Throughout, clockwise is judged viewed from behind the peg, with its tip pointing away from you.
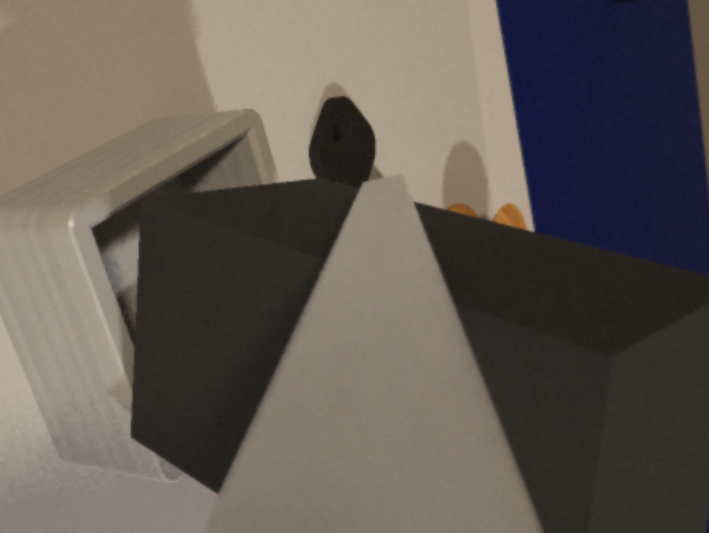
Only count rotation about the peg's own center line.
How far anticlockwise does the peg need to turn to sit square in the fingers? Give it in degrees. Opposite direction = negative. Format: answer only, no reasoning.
19
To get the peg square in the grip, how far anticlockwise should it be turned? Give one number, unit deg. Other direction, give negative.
19
